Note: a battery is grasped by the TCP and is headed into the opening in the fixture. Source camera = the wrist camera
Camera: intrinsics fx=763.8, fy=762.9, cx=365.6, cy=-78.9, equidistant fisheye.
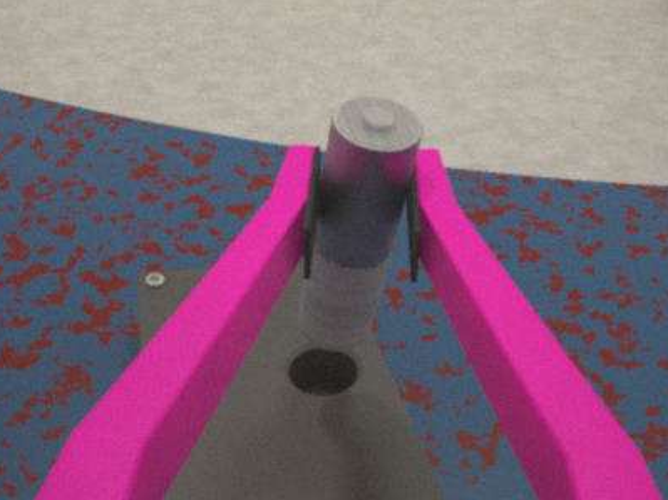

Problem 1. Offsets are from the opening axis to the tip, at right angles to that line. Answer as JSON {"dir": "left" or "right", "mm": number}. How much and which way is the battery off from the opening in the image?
{"dir": "right", "mm": 2.8}

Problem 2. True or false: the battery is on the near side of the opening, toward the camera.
True

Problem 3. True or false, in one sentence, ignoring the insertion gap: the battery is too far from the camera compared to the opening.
False, it is not too far from the camera.

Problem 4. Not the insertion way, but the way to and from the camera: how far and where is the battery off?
6.6 mm too close to the camera

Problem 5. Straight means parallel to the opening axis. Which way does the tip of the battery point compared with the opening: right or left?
Left

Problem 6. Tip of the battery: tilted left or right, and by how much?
Left by 7°

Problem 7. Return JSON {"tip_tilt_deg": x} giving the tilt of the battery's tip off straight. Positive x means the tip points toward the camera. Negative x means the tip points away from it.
{"tip_tilt_deg": -8}
